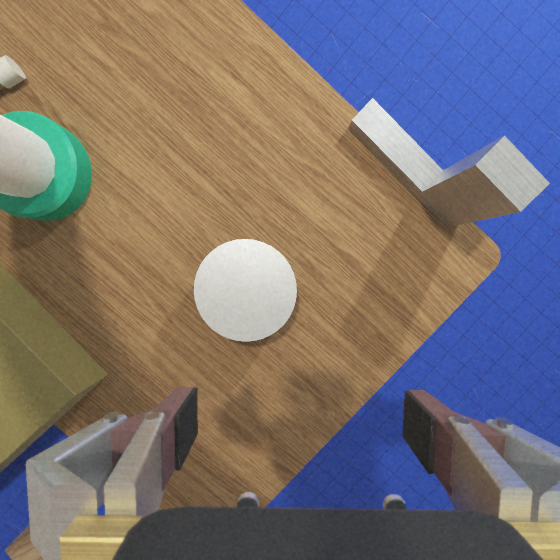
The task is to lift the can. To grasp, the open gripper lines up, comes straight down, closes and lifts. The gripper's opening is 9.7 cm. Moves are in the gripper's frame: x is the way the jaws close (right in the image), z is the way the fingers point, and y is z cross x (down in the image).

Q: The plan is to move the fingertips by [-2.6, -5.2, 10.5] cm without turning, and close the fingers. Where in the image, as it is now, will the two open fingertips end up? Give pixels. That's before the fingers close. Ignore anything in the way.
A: [207, 282] and [317, 283]

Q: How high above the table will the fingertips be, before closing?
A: 2.0 cm

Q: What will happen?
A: A finger hits the can on the way in.

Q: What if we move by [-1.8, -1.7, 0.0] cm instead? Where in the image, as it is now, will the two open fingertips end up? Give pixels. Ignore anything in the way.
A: [159, 376] and [367, 378]

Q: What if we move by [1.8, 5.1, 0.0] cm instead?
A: [235, 511] and [434, 514]

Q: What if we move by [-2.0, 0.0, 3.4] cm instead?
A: [184, 376] and [343, 378]

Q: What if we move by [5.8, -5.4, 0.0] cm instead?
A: [324, 298] and [537, 300]
